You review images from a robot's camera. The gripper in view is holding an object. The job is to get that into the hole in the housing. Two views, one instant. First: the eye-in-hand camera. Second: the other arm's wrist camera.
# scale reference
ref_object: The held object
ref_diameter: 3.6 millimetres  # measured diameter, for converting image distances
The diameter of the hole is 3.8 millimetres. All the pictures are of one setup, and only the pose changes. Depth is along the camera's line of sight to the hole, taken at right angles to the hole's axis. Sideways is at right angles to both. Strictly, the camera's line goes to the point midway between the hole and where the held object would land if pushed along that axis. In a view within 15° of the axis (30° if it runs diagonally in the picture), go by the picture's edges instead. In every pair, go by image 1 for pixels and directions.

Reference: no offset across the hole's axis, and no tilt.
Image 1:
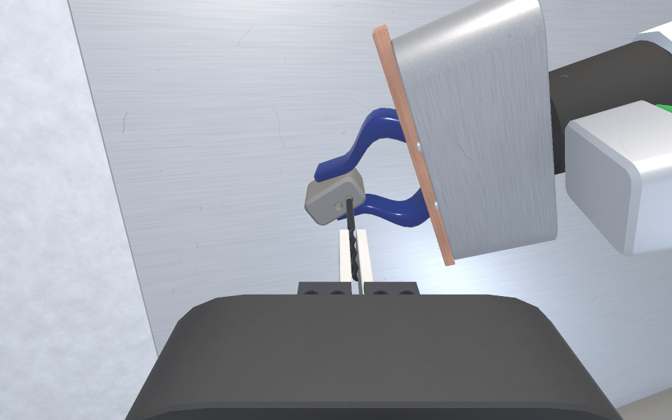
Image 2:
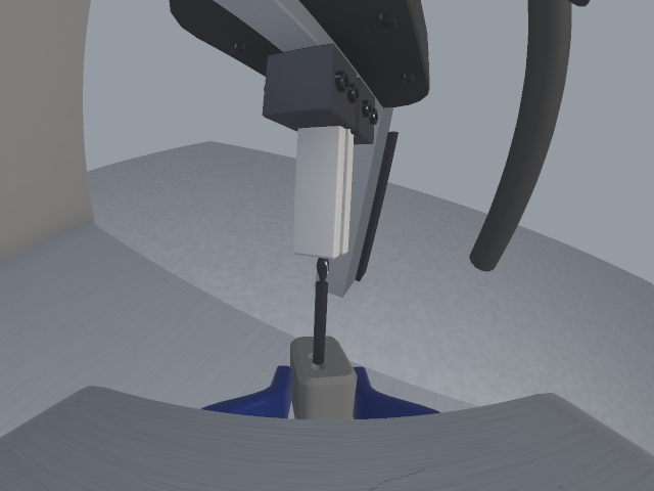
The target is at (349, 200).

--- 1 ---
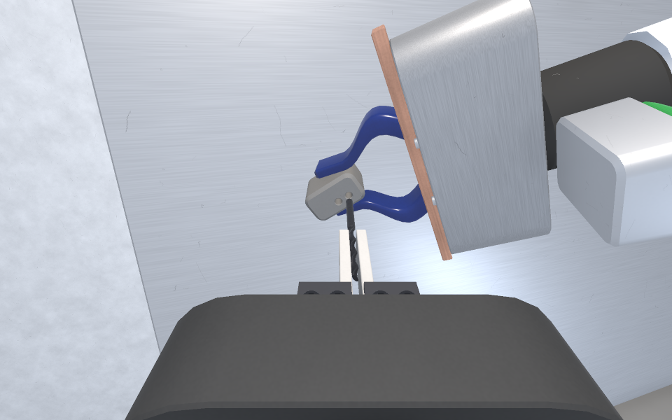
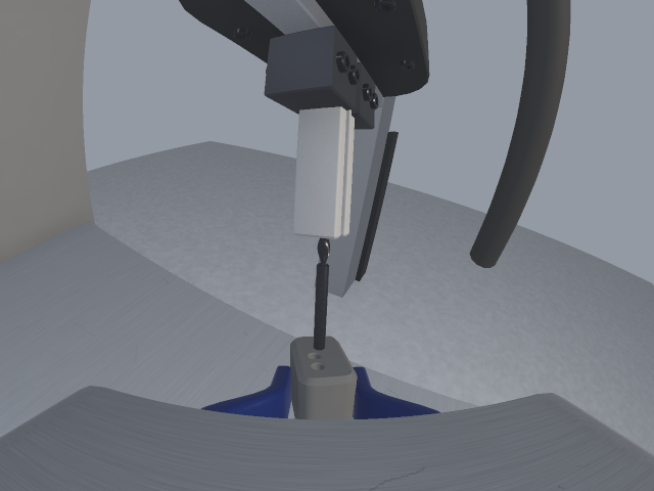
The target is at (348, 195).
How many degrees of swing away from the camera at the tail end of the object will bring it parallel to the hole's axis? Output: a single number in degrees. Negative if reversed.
0
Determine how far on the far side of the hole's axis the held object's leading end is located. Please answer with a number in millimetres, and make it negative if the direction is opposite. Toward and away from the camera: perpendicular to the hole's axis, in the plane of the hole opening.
0.0
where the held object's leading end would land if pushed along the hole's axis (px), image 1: (348, 195)
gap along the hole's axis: 6.6 mm

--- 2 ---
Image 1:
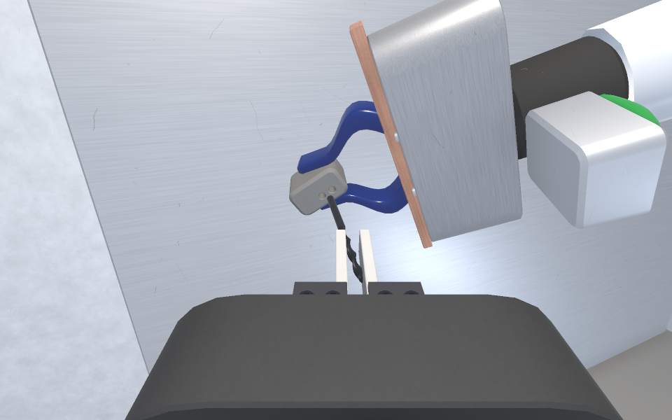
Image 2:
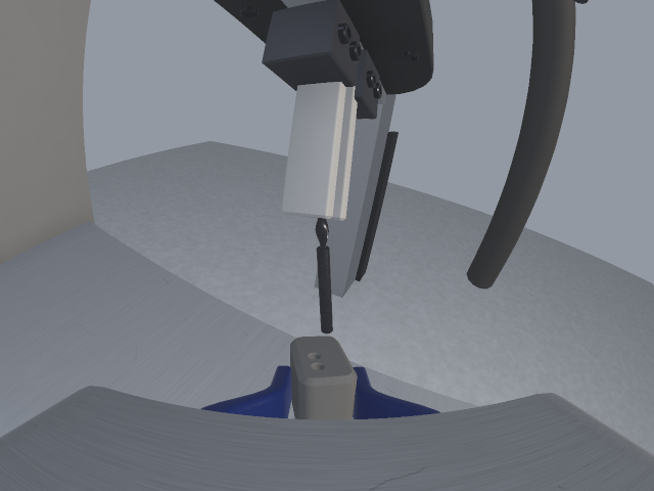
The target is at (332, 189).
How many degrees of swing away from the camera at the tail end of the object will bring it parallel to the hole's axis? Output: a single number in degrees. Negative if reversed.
-3
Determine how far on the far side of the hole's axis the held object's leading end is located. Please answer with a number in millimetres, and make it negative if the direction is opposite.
-1.8
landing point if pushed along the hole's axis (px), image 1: (328, 187)
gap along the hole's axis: 12.0 mm

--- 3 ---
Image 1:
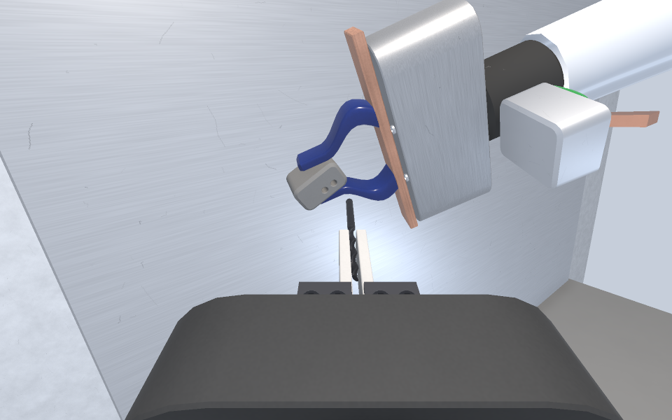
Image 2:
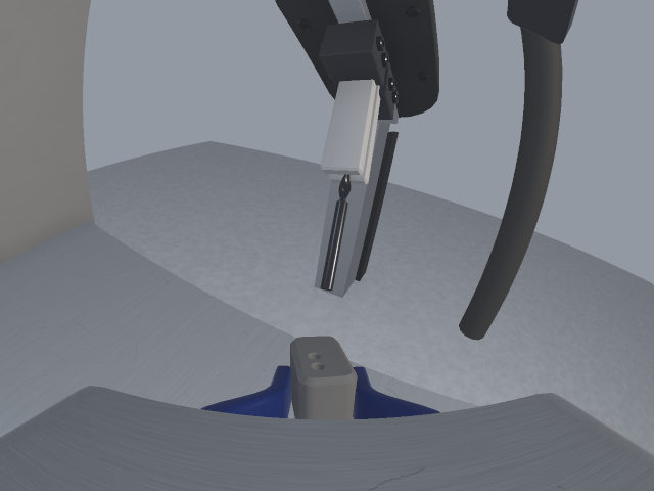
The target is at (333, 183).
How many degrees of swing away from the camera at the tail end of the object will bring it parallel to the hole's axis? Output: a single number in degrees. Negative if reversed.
11
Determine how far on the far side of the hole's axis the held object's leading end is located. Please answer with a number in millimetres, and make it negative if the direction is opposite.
-1.2
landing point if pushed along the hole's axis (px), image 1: (334, 181)
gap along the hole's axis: 25.7 mm
